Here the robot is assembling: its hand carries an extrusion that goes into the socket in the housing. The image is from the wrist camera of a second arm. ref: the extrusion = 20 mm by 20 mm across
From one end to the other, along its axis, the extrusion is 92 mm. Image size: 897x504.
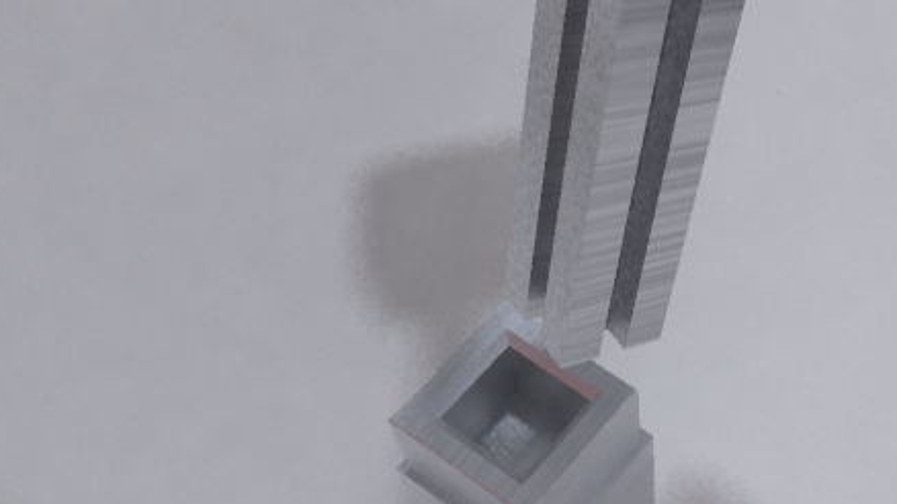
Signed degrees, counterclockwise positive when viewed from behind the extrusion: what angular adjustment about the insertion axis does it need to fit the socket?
+21.3

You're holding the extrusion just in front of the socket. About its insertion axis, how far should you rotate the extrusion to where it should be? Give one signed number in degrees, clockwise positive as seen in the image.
-21.3°

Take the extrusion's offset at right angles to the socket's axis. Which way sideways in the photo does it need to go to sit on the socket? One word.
left

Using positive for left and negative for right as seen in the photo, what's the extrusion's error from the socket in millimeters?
-15 mm

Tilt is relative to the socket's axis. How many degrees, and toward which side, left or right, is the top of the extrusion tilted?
14.0 degrees, right

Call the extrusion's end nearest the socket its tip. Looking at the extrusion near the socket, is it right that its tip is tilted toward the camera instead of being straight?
Yes

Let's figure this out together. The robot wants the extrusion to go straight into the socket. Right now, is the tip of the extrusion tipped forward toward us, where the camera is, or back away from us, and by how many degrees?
Forward toward us, 14.4 degrees.
